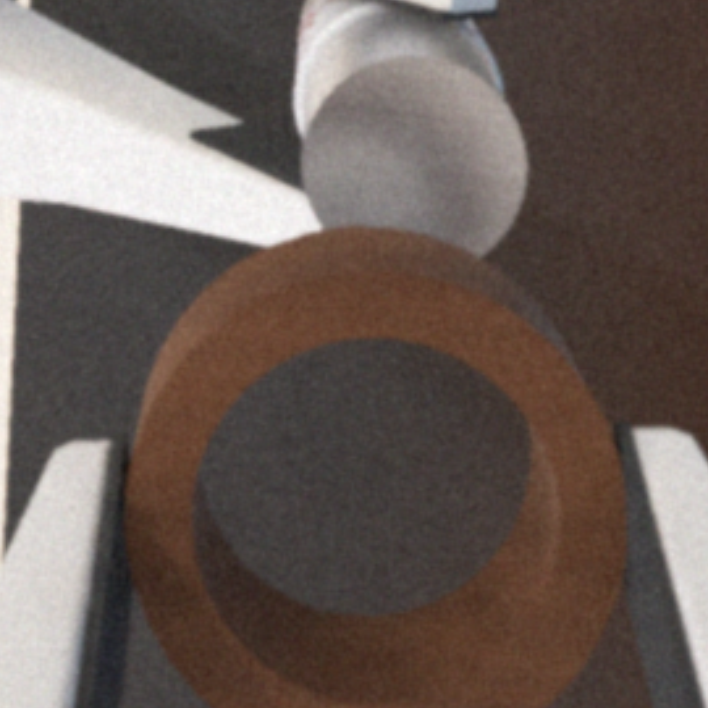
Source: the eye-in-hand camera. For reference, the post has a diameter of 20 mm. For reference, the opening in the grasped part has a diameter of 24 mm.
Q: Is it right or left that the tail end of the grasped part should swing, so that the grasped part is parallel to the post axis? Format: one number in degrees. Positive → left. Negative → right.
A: 2
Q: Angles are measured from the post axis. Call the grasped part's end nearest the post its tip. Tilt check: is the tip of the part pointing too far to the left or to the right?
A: left
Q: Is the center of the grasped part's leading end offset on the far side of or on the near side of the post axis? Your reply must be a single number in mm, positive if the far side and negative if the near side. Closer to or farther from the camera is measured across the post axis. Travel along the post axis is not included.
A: 12.8
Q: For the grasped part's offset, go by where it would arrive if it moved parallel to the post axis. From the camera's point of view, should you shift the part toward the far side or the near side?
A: The near side
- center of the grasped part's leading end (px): (364, 450)
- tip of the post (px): (413, 167)
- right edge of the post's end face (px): (525, 154)
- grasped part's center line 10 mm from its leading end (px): (374, 517)
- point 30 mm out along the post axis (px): (440, 283)
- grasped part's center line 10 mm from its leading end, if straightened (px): (368, 520)
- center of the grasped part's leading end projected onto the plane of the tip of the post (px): (355, 316)
